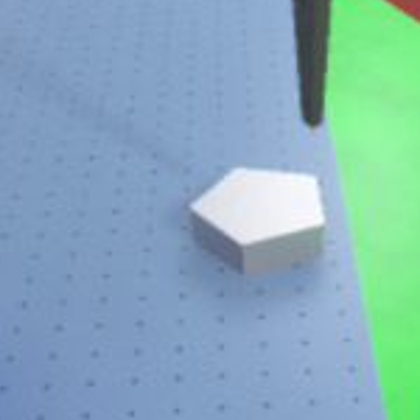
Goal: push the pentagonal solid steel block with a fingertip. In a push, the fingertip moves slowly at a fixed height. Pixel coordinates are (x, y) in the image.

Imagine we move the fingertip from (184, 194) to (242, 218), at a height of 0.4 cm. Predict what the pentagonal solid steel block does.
It slides along with almost no turn.
